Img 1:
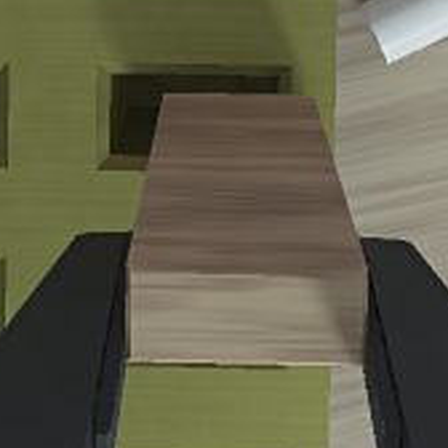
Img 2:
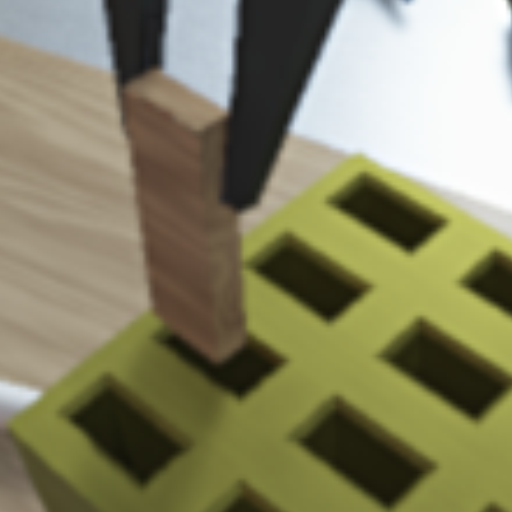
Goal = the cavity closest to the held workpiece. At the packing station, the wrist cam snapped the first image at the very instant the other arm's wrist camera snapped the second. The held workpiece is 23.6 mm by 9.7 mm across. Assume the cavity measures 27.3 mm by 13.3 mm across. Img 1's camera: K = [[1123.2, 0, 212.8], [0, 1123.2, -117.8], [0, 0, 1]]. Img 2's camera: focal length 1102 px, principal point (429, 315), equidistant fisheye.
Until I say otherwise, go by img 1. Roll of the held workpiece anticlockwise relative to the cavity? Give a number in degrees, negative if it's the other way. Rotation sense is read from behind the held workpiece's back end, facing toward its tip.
0

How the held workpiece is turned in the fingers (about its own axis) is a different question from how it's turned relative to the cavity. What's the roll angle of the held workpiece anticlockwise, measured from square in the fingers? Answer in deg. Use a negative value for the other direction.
0

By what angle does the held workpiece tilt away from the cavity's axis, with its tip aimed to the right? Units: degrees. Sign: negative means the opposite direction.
0

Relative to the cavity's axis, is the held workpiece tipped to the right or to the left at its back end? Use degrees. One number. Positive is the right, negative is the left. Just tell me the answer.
0

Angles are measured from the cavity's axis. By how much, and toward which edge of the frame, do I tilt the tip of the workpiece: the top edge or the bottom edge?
3° toward the bottom edge

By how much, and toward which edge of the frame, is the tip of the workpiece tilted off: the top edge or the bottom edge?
3° toward the top edge

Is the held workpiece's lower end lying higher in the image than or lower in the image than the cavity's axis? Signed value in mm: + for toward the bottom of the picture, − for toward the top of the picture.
0.4

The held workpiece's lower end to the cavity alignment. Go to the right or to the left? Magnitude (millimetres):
7.0 mm left

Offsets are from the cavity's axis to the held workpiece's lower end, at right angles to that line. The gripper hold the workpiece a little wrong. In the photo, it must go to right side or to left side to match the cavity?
Left side
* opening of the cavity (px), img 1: (193, 118)
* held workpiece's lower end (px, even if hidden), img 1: (238, 123)
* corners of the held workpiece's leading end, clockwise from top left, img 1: (167, 95), (309, 98), (308, 151), (166, 148)
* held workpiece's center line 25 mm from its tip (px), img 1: (240, 174)
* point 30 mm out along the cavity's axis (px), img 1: (187, 168)
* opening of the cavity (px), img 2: (219, 348)
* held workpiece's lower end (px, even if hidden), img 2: (199, 328)
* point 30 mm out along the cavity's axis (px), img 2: (206, 262)
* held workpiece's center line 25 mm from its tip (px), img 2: (191, 254)
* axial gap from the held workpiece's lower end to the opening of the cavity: 1.6 mm
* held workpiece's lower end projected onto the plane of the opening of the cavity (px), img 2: (199, 333)
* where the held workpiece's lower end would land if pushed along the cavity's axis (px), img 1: (237, 121)

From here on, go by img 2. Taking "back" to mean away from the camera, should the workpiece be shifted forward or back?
forward

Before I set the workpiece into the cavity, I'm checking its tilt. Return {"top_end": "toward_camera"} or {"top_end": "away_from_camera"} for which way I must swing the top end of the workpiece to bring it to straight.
{"top_end": "toward_camera"}

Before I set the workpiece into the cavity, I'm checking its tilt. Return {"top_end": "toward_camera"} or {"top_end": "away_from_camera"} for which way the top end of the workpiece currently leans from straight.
{"top_end": "away_from_camera"}
